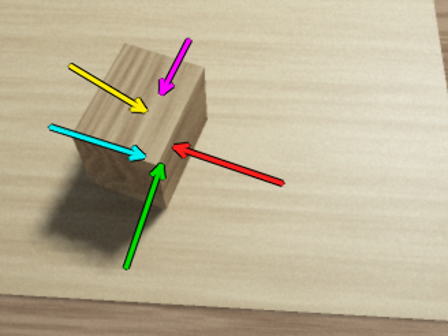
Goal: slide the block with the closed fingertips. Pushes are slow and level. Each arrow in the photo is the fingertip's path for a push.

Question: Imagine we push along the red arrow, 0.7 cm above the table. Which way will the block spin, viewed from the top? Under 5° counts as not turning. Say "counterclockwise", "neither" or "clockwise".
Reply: neither

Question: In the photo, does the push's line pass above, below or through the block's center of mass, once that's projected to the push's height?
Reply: Through it

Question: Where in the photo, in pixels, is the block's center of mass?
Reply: (145, 126)

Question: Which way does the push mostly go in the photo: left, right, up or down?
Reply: left
